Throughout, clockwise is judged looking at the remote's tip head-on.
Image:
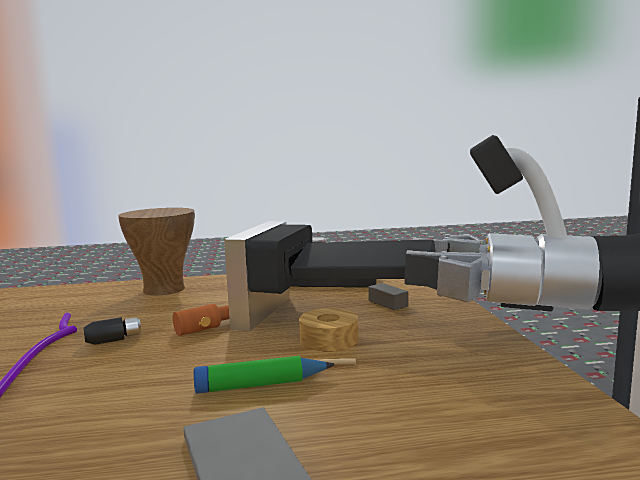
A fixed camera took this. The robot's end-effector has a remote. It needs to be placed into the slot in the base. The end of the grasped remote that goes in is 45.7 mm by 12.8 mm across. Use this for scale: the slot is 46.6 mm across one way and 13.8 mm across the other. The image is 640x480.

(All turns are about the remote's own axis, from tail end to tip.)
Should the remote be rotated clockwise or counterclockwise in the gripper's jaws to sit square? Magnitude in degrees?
Counterclockwise, 17.6 degrees
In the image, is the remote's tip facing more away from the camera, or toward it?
Away
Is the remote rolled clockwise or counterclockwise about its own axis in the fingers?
Clockwise
